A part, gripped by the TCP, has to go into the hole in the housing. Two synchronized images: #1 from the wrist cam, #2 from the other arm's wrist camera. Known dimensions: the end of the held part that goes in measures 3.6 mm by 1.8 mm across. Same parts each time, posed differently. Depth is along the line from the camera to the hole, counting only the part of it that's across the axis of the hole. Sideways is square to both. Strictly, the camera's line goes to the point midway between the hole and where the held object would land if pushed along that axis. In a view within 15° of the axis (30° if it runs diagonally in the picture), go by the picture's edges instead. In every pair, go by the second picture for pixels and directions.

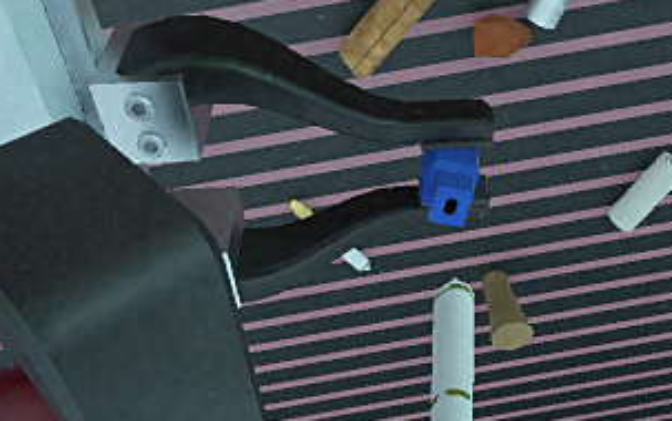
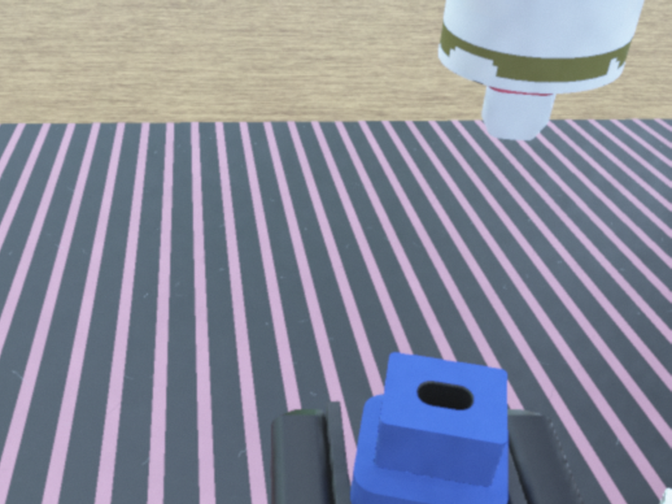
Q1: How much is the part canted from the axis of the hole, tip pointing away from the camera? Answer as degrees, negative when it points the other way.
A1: +2.7
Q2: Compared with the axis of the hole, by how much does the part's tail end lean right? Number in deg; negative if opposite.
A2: -0.6
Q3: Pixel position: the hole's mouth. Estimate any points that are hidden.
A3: (445, 395)
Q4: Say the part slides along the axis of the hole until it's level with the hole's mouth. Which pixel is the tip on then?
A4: (447, 395)
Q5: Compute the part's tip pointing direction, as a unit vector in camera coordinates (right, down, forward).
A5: [0.04, 0.70, 0.72]

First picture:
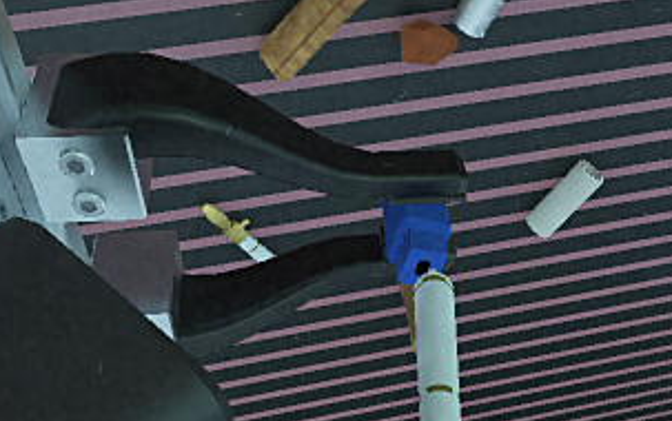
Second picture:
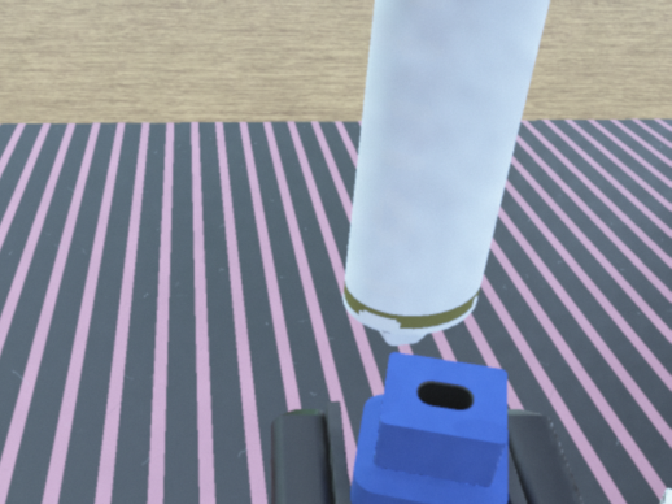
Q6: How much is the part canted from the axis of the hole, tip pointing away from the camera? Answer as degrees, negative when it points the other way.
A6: +4.4
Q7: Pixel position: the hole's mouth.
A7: (445, 395)
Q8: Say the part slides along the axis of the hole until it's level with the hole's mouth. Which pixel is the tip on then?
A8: (394, 385)
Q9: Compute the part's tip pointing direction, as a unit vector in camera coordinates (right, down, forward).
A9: [0.03, 0.67, 0.74]

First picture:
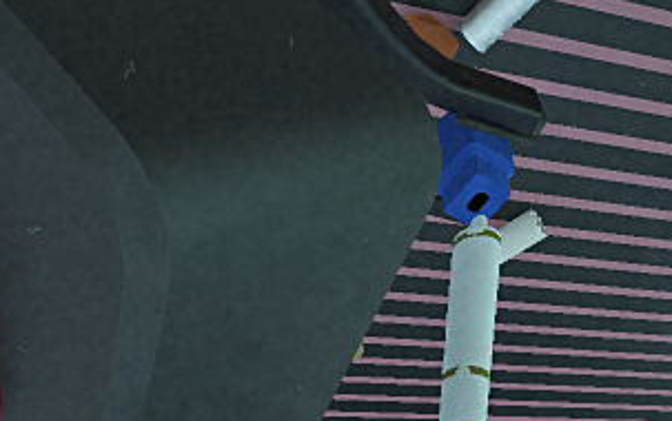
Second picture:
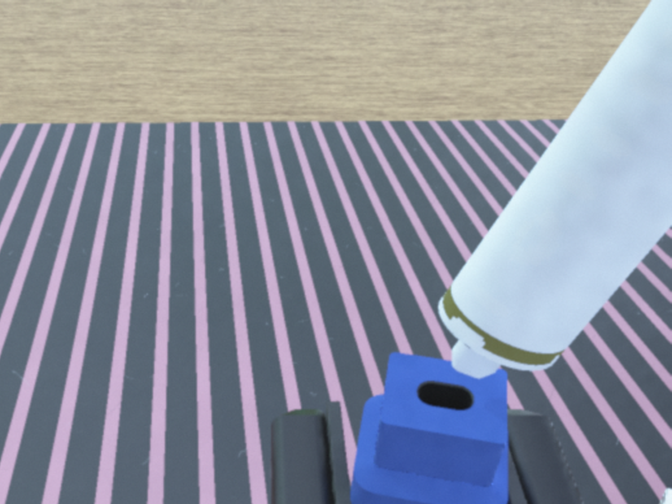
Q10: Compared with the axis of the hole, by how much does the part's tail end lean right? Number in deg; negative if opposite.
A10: +17.5
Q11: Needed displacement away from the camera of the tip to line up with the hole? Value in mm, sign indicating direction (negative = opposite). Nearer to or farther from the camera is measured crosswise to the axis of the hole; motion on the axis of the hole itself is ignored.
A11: -1.1
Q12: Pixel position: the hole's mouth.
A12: (445, 395)
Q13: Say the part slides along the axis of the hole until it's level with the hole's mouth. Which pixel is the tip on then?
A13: (462, 388)
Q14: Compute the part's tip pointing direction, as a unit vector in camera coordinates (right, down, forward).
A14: [-0.30, 0.67, 0.68]

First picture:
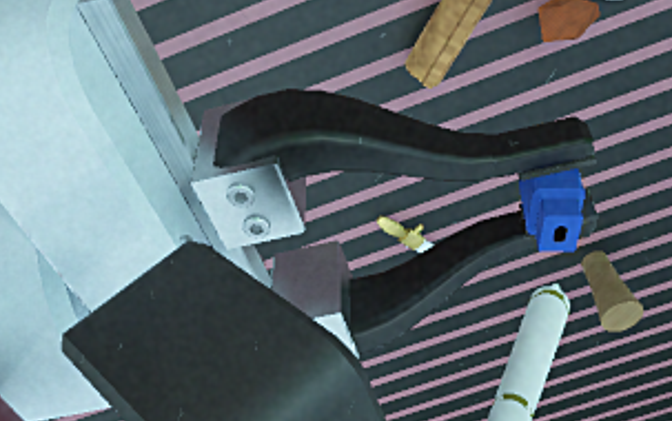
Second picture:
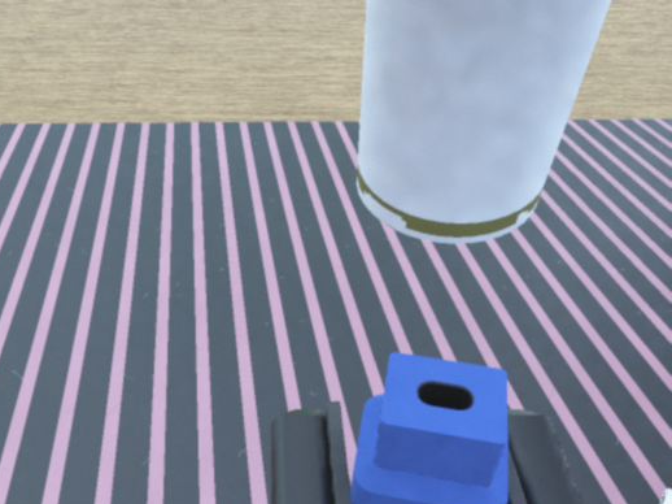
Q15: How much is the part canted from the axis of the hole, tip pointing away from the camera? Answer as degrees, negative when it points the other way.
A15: +21.3
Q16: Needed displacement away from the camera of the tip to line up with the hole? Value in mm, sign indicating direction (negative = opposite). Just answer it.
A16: +4.4
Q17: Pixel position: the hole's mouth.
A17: (445, 395)
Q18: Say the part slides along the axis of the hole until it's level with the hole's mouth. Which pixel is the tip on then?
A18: (399, 430)
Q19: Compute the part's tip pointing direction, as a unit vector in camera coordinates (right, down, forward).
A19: [0.10, 0.43, 0.90]
